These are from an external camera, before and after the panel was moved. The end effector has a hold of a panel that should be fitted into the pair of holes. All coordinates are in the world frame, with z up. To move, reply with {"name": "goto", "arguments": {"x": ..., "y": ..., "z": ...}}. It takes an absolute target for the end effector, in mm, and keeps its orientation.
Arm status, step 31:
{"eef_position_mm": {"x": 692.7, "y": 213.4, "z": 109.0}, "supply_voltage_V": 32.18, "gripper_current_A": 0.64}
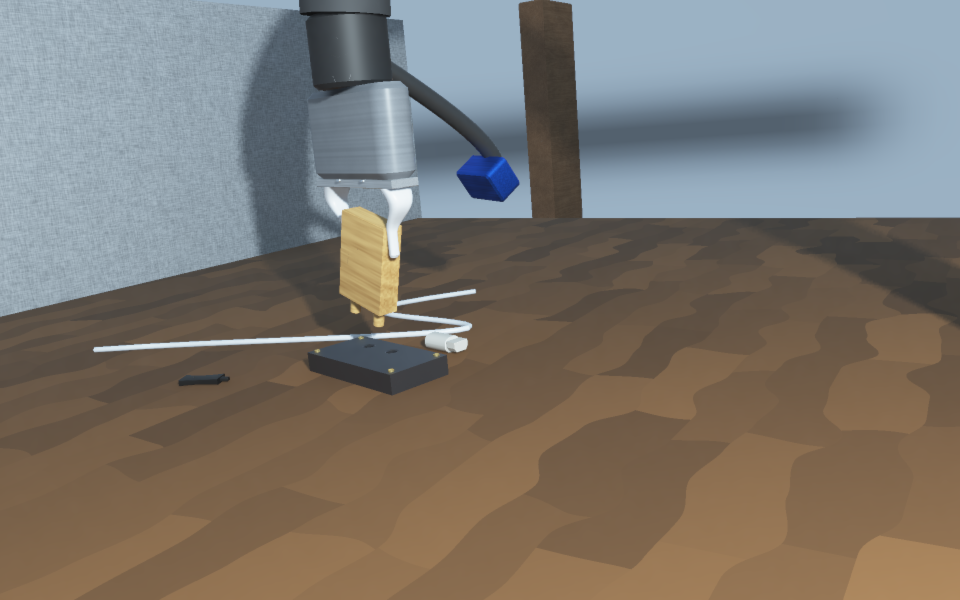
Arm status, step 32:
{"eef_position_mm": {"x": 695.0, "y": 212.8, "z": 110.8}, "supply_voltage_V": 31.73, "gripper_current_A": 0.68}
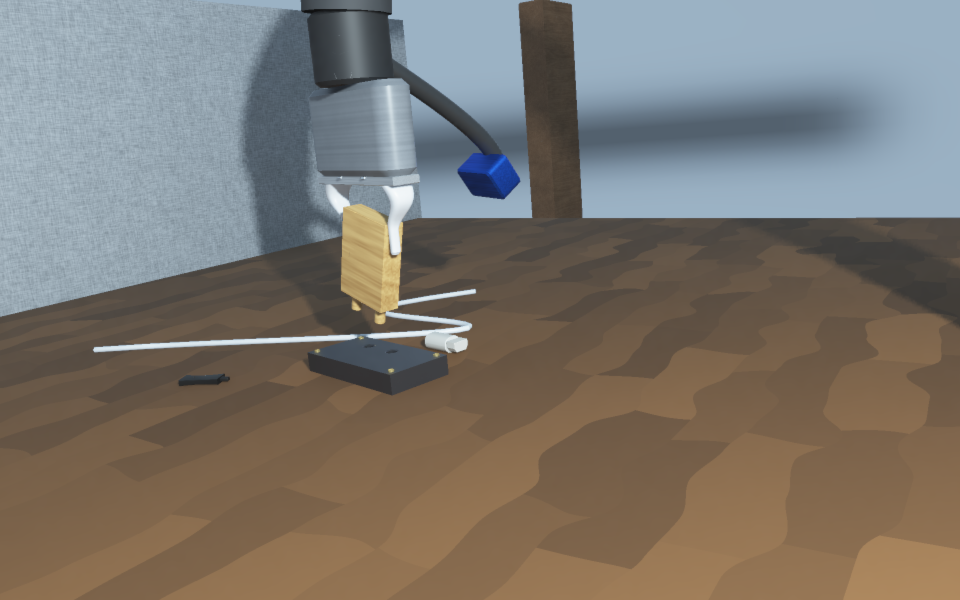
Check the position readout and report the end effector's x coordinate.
695.0 mm
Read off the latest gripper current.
0.68 A
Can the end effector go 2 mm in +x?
{"name": "goto", "arguments": {"x": 697.0, "y": 212.8, "z": 110.8}}
